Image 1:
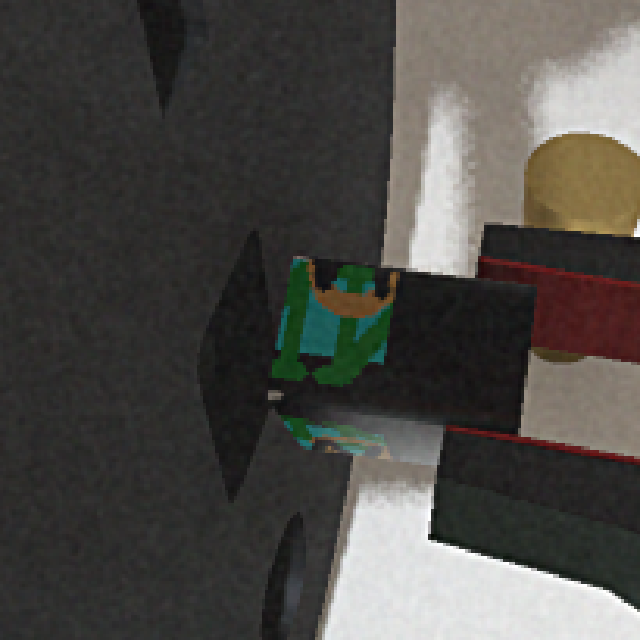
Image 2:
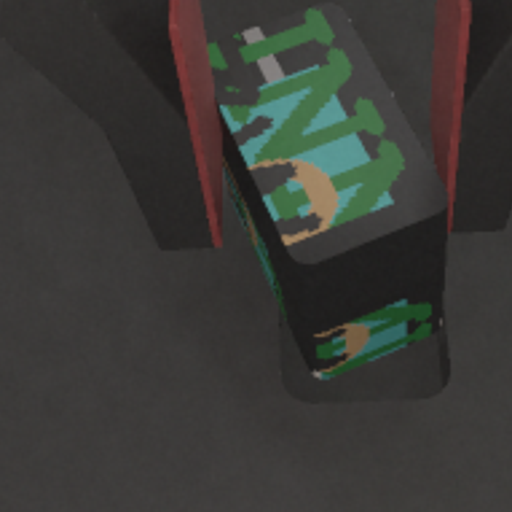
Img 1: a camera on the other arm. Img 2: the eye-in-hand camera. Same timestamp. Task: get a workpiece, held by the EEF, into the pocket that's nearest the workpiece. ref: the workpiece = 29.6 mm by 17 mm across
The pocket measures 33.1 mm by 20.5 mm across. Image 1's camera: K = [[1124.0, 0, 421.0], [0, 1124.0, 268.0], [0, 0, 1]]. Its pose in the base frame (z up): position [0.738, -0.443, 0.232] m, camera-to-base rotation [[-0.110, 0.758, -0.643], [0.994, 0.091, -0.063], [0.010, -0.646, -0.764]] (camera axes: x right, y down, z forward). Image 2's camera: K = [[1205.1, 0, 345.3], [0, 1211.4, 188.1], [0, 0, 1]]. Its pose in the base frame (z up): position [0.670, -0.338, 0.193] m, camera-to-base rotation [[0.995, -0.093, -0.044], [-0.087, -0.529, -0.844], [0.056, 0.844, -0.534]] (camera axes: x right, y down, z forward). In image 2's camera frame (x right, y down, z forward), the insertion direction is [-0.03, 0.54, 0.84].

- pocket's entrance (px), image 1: [243, 371]
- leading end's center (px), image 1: [299, 358]
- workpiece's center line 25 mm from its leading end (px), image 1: [505, 386]
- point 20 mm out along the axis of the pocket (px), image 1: [405, 404]
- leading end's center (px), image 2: [332, 253]
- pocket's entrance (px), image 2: [359, 277]
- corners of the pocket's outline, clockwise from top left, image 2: [274, 169], [428, 165], [454, 398], [281, 405]
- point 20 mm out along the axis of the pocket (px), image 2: [366, 192]
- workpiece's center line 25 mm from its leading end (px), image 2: [319, 136]
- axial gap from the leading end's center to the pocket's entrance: 6.0 mm
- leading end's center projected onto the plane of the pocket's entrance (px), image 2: [331, 277]
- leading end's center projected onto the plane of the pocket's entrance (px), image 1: [253, 349]
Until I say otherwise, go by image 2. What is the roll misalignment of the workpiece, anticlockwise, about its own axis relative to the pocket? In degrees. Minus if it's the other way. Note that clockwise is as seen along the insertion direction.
20.5
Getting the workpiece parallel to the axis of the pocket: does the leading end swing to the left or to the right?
left
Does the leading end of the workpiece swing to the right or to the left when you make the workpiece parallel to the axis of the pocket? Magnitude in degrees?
left, 4.3°
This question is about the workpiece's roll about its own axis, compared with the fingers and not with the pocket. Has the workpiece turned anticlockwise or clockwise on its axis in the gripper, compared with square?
anticlockwise
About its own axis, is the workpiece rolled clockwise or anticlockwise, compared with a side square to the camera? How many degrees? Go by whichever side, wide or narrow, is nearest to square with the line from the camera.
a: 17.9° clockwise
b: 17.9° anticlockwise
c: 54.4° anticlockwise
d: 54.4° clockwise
b
